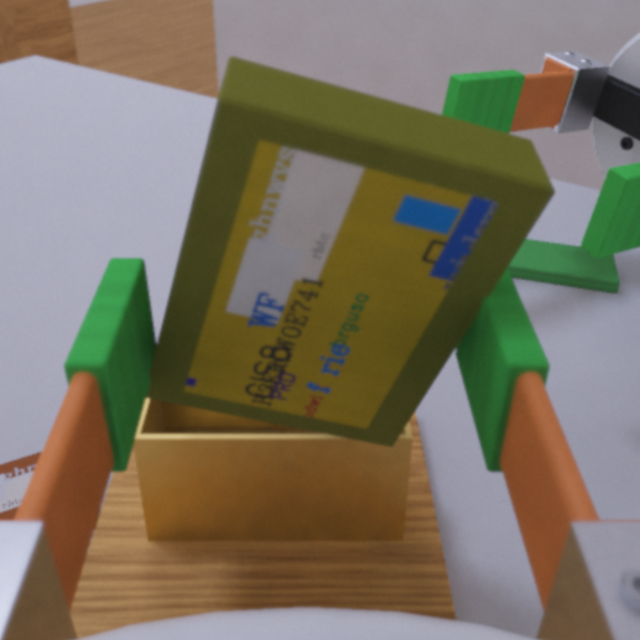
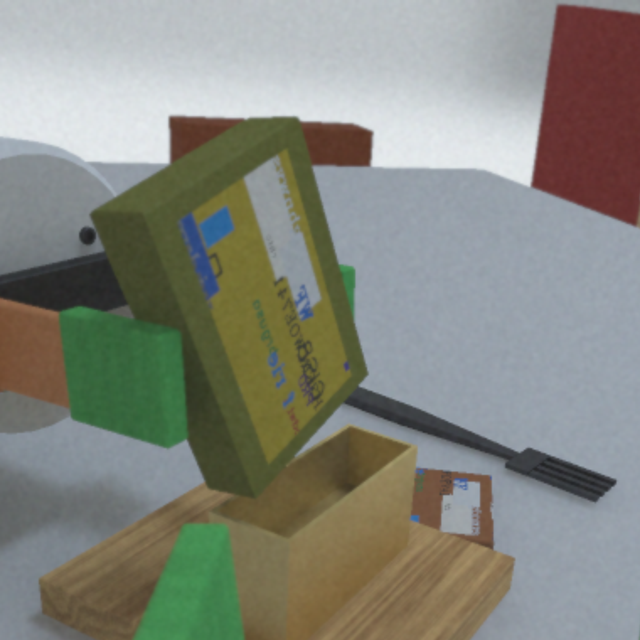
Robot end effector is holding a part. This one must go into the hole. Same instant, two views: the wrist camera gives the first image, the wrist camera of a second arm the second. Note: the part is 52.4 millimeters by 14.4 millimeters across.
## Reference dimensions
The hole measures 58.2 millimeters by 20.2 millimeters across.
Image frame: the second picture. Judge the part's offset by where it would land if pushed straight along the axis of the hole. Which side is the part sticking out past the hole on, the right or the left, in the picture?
left
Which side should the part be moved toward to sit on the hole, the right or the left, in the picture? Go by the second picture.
right
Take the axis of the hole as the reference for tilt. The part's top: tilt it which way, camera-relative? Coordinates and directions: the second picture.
Away from the camera.
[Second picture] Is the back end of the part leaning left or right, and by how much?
Left, 17°
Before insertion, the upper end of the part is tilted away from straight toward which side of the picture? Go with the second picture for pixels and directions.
Left
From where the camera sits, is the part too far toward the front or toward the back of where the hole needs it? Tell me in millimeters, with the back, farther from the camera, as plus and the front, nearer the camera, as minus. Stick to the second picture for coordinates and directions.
+5 mm
